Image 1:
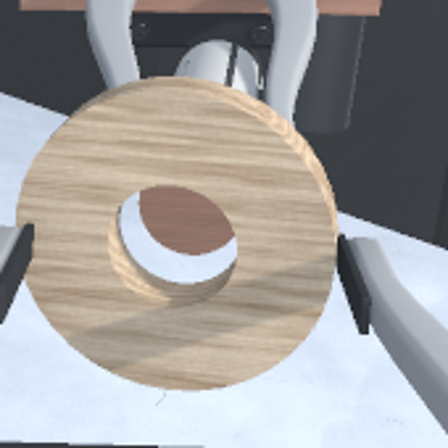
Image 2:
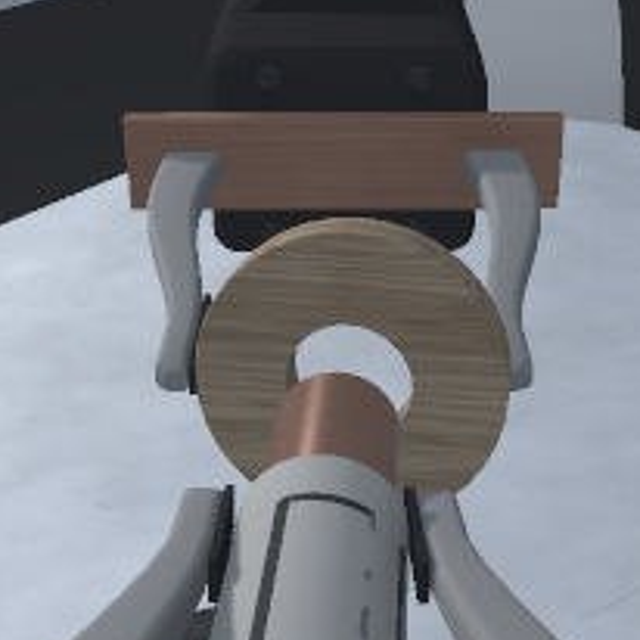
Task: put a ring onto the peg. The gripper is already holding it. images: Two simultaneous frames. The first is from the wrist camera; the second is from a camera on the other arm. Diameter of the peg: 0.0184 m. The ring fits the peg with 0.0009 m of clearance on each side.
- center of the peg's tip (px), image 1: (192, 204)
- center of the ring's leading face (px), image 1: (181, 225)
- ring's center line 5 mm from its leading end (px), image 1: (175, 238)
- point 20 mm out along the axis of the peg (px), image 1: (183, 248)
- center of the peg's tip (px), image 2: (337, 427)
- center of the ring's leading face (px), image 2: (348, 385)
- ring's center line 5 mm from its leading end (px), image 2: (353, 372)
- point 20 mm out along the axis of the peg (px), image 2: (345, 365)
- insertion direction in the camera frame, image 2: [-0.07, 0.43, -0.90]
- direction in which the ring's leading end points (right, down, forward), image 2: [-0.18, 0.36, -0.92]
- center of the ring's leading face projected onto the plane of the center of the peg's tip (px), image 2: (343, 423)
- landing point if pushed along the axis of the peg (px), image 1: (187, 200)
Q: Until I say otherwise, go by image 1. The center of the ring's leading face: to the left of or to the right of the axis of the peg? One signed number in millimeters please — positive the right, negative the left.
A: -1.0
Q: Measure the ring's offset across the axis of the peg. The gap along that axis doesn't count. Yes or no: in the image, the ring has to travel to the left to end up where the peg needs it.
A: No
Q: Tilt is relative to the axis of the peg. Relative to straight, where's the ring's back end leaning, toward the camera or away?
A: It's leaning away from the camera.
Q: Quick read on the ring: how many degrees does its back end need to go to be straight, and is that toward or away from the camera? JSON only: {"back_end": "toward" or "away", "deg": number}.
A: {"back_end": "toward", "deg": 5}
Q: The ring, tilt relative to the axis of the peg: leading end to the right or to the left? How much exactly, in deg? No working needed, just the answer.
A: right, 5°
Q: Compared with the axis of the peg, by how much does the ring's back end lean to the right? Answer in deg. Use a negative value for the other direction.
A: -5
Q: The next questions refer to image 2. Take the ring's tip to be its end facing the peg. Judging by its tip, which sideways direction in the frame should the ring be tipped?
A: Right
